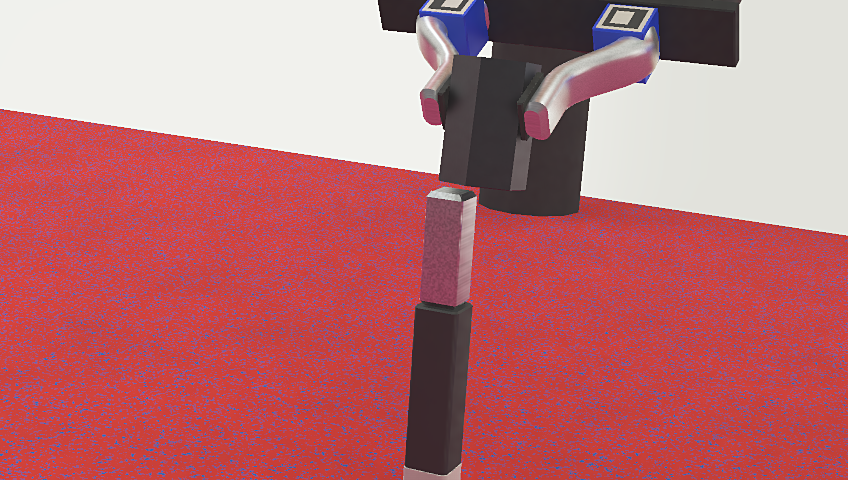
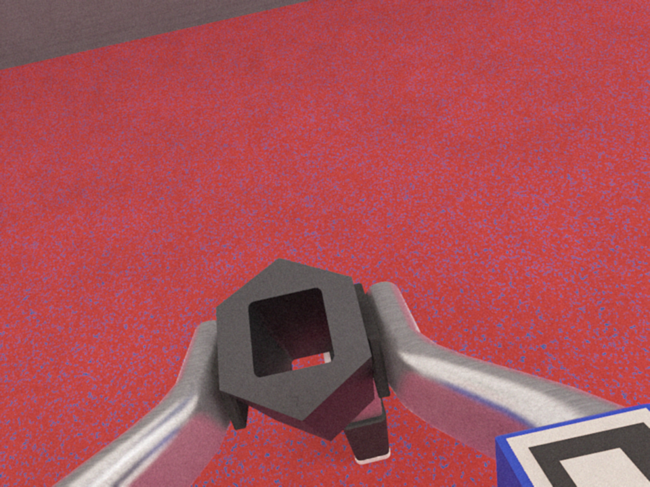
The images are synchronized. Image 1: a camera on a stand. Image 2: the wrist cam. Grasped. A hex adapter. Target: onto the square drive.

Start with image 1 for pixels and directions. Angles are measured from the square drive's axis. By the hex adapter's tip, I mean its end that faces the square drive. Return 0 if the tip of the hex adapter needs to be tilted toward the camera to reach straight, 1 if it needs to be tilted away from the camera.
1
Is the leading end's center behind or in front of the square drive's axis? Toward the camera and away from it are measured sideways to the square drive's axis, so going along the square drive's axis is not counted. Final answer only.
Behind
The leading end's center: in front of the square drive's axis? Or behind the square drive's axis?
Behind
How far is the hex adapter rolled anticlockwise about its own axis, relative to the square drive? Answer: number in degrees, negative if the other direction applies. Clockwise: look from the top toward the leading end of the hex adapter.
-1
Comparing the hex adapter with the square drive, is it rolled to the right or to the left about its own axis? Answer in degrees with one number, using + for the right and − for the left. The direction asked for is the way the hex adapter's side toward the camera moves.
-1
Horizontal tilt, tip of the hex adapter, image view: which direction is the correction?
Right
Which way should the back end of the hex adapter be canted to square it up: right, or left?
It should be canted left.
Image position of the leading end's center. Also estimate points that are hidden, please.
(482, 185)
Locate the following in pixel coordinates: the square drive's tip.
(452, 190)
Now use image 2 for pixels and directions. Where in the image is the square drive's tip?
(348, 358)
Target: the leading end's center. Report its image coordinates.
(320, 380)
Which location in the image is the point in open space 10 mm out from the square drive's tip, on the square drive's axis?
(344, 342)
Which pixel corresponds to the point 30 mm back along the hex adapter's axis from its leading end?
(299, 347)
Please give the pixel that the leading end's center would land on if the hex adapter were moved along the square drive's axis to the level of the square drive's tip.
(321, 383)
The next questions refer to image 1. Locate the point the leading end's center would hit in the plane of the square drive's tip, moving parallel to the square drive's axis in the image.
(481, 191)
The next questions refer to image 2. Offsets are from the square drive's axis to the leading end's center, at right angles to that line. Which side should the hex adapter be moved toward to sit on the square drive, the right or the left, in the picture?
right
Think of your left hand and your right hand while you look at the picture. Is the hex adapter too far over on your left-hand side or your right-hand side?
It's too far over on the left-hand side.
